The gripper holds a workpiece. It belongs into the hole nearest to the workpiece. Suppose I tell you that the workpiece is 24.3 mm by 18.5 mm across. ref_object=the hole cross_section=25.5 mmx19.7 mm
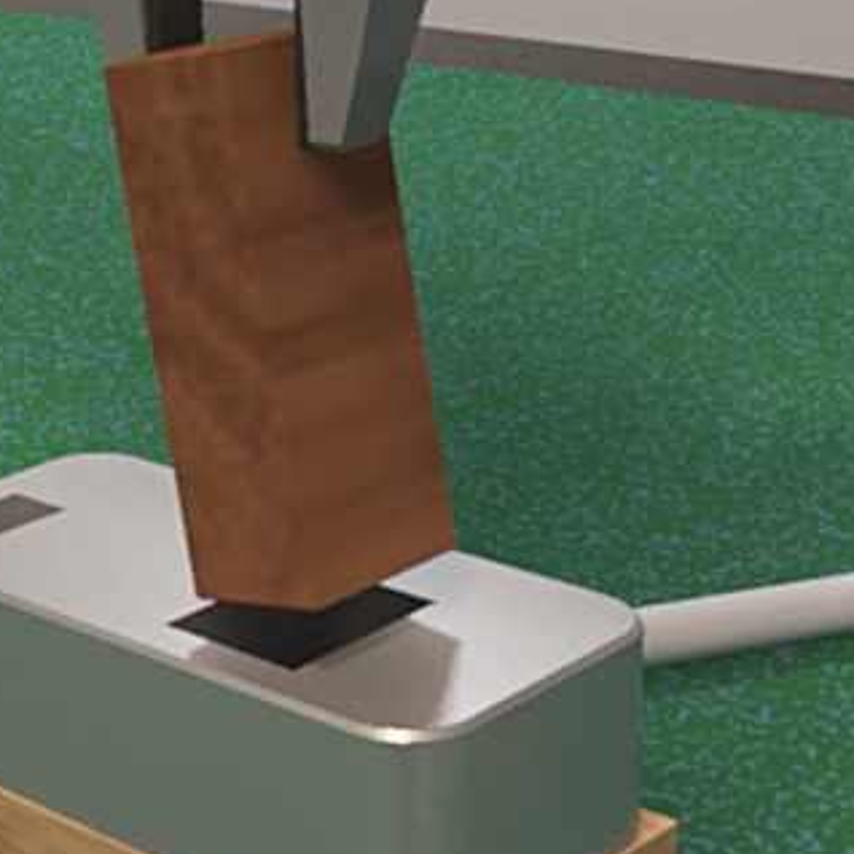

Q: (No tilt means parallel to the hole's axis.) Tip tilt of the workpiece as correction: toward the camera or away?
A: As correction, the tip should be tilted 7.3° away from the camera.

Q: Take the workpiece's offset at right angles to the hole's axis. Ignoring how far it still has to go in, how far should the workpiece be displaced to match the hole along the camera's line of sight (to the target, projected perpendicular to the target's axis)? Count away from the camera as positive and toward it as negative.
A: +2.3 mm

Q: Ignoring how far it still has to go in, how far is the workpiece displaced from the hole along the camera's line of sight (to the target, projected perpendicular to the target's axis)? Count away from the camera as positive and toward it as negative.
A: -2.3 mm

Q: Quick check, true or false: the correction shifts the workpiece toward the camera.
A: False

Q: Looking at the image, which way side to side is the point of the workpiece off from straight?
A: Right

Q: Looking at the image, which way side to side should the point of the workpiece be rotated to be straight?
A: Left

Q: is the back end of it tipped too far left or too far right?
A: left

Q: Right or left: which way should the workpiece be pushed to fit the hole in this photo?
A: It should be pushed to the left.
